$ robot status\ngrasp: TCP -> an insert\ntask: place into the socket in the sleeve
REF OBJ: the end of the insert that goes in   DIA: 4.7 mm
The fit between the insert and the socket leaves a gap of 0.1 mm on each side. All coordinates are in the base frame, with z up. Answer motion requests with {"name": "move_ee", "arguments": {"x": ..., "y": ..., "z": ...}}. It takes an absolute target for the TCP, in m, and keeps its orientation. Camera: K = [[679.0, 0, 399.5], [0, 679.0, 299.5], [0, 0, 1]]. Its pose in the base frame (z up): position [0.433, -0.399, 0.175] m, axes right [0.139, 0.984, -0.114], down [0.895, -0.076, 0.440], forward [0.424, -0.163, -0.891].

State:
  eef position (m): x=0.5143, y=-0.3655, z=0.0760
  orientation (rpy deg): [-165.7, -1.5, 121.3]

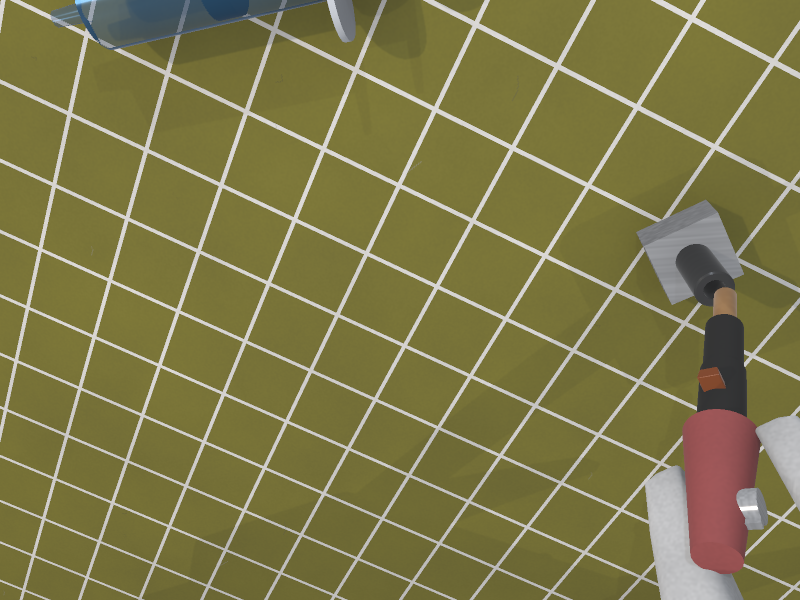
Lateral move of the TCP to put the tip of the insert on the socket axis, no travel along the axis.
{"name": "move_ee", "arguments": {"x": 0.5149, "y": -0.3665, "z": 0.0760}}
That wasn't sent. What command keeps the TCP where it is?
{"name": "move_ee", "arguments": {"x": 0.5143, "y": -0.3655, "z": 0.0760}}
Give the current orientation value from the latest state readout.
[-165.7, -1.5, 121.3]
